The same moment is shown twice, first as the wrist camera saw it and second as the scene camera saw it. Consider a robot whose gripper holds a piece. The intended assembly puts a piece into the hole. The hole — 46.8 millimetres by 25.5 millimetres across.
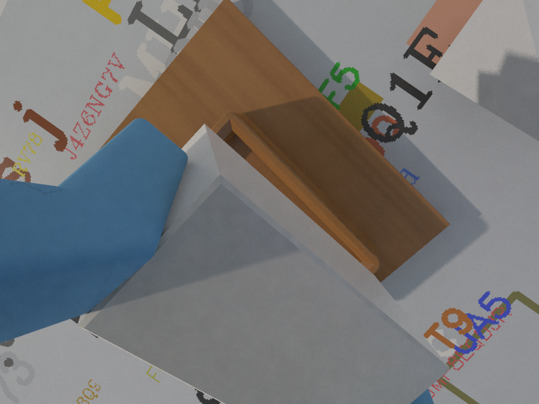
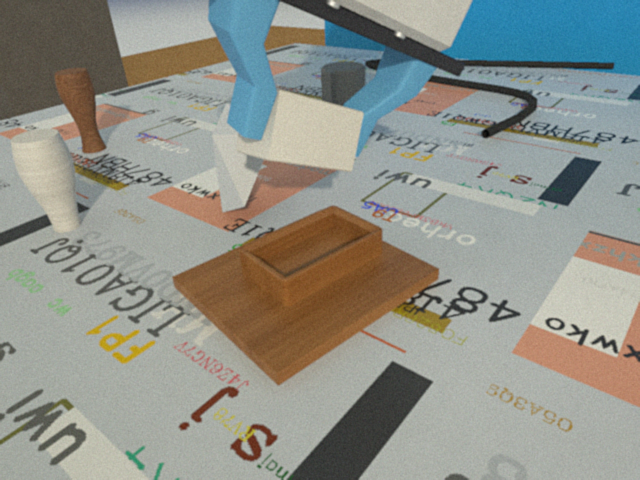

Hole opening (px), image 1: (261, 231)
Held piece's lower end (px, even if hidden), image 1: (255, 251)
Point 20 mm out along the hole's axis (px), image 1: (245, 255)
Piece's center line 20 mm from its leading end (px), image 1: (283, 327)
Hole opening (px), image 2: (311, 238)
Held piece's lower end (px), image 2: (295, 162)
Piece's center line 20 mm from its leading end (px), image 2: (304, 111)
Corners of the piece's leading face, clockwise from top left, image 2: (237, 151), (317, 163), (350, 171), (268, 160)
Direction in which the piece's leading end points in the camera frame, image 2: [-0.19, 0.96, 0.19]
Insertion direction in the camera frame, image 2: [0.05, 0.86, 0.52]
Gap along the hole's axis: 33 mm
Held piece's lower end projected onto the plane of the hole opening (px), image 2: (301, 232)
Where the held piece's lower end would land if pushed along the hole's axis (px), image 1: (280, 212)
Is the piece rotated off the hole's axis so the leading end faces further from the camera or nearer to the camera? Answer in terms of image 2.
Nearer
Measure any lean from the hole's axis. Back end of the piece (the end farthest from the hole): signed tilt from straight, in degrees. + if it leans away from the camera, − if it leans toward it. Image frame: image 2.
19.3°
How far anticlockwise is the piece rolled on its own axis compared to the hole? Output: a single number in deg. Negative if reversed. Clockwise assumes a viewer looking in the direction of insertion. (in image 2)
-0.3
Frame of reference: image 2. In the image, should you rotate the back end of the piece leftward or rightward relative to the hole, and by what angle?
Leftward, 14.8°
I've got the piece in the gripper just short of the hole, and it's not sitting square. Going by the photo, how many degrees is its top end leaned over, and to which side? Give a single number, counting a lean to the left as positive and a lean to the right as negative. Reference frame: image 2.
-14.8°
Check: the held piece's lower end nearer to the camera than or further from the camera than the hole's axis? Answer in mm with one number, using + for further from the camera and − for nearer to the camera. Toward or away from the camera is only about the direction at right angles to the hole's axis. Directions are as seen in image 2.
5
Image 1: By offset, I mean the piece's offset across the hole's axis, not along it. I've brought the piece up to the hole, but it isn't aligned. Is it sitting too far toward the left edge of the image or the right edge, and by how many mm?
The right edge, 5 mm
